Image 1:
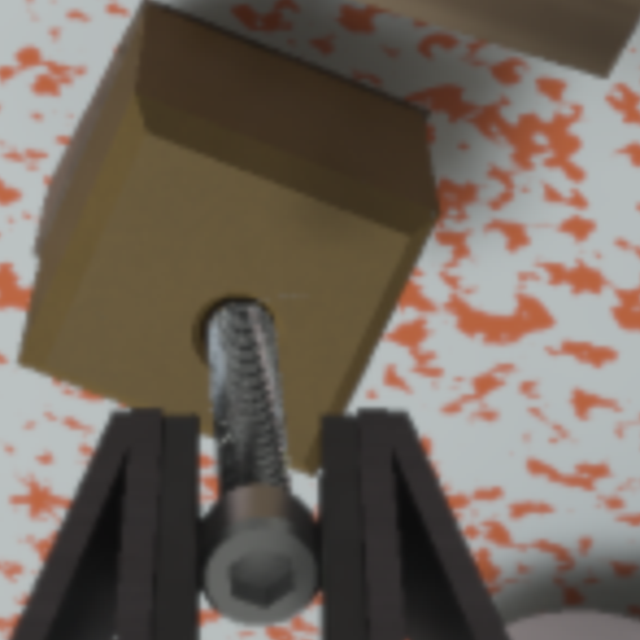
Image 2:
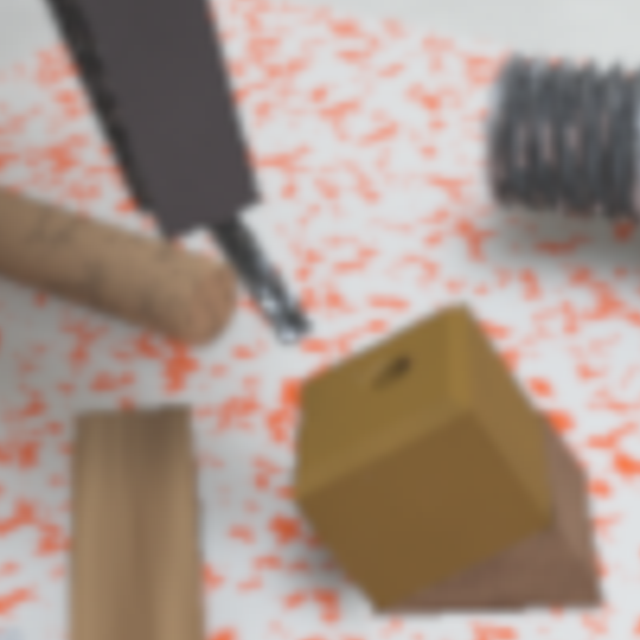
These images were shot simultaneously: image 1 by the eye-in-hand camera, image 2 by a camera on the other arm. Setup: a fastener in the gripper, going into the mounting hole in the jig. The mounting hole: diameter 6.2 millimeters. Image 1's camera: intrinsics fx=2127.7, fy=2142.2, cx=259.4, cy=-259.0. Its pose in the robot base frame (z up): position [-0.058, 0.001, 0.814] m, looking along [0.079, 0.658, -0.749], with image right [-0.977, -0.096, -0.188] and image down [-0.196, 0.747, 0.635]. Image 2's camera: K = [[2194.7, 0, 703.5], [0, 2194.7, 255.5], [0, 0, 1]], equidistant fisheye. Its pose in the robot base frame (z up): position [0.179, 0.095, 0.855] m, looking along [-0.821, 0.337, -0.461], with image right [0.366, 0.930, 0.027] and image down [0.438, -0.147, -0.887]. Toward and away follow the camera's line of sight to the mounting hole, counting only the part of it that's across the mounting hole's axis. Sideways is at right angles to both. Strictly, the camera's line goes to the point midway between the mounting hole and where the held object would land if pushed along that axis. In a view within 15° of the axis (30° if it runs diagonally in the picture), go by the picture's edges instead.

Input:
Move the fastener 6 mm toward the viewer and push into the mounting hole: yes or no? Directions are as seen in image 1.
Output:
No. That move goes the wrong way. Tilt the fastener's rear end 3° to the left, pivoting on its leading end. Shift the fastener 6 mm away from the viewer. Then push it straight in.
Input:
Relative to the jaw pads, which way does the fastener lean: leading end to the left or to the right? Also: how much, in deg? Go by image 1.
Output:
3° left
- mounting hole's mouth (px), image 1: (238, 334)
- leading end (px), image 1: (241, 330)
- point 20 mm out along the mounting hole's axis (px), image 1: (235, 476)
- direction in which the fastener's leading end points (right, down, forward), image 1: [-0.05, -0.25, 0.97]
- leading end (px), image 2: (298, 335)
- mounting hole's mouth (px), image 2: (388, 371)
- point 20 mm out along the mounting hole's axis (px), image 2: (302, 248)
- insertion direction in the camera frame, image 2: [0.45, 0.76, 0.46]
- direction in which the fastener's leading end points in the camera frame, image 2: [0.46, 0.79, 0.41]
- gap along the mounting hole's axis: 11 mm
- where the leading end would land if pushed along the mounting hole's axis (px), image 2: (346, 401)
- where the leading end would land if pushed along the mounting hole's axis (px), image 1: (242, 259)
